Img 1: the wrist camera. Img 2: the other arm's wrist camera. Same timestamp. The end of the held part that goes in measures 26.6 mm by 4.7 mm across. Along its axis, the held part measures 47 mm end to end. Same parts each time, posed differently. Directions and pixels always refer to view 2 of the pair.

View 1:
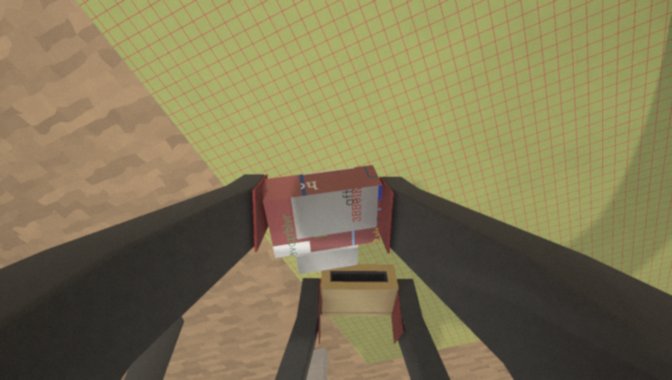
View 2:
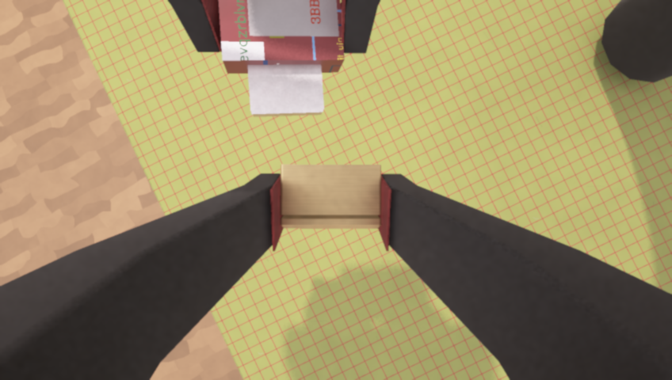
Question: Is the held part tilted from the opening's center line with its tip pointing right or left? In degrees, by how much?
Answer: right, 4.1°

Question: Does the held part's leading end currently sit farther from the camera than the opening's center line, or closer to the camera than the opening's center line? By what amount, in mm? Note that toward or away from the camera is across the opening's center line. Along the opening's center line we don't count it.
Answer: closer, 7.9 mm

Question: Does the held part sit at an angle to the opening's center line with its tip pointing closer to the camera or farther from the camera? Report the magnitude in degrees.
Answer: farther, 0.3°

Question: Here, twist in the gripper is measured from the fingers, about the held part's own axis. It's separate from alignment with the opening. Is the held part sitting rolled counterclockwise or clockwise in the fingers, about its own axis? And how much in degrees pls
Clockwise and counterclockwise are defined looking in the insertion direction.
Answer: counterclockwise, 8.9°

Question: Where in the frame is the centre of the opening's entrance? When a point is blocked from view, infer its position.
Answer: x=331, y=166

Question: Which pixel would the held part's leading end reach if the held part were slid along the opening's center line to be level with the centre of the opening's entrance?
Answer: x=287, y=164

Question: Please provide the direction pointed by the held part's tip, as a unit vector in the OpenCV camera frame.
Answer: [0.07, 1.00, -0.01]

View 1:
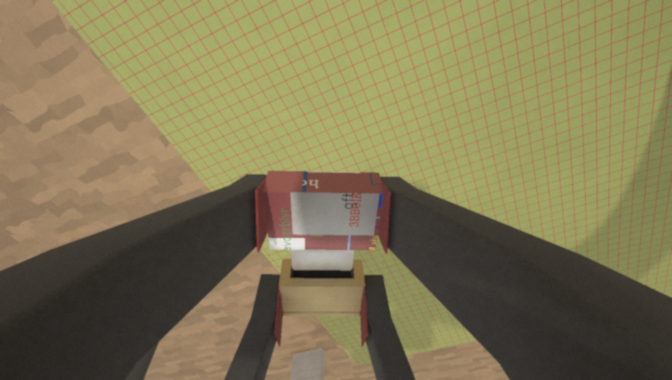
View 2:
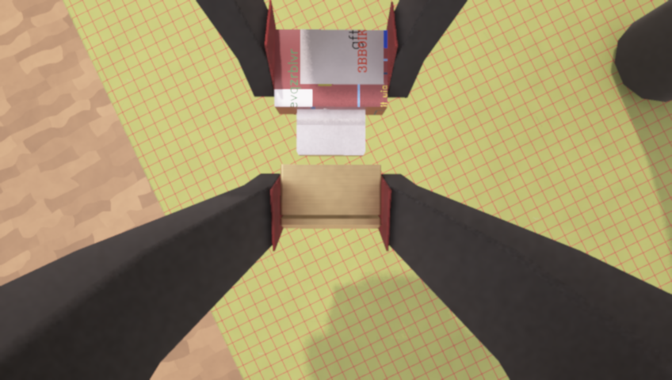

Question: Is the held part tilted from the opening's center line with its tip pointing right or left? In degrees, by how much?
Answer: 0.0°

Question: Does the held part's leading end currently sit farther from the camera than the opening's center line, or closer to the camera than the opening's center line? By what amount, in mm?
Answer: 0.0 mm

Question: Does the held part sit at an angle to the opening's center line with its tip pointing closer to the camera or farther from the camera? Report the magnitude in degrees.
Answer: 0.0°

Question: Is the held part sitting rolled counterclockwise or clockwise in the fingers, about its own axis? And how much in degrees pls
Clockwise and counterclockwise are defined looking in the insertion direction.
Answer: 0.0°

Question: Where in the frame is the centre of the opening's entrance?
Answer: x=331, y=166

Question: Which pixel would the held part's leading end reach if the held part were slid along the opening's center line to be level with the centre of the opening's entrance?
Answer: x=331, y=166

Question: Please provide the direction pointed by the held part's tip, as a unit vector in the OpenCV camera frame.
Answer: [0.00, 1.00, -0.02]

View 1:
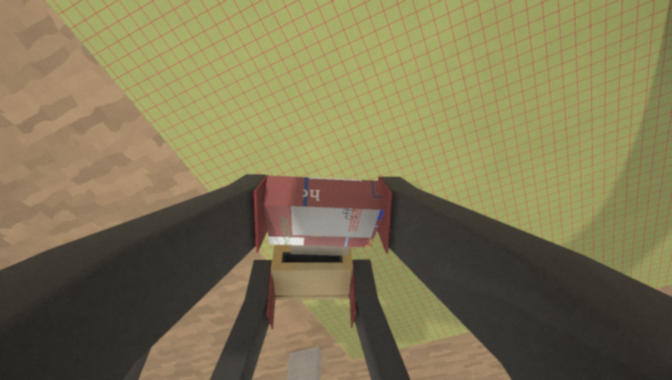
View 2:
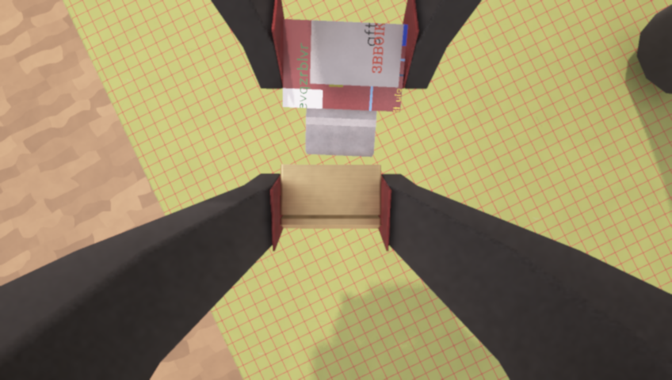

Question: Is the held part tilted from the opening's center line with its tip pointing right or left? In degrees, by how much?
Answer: left, 2.3°

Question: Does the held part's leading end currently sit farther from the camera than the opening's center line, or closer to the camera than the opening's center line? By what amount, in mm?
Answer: 0.0 mm

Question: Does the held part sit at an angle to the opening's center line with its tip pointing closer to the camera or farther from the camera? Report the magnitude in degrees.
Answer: farther, 16.3°

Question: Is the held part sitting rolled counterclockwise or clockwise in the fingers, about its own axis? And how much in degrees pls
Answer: clockwise, 0.3°

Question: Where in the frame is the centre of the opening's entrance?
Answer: x=331, y=166

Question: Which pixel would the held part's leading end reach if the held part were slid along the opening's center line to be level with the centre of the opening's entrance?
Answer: x=339, y=166

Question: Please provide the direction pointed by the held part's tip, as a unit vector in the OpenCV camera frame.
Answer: [-0.04, 0.96, 0.26]
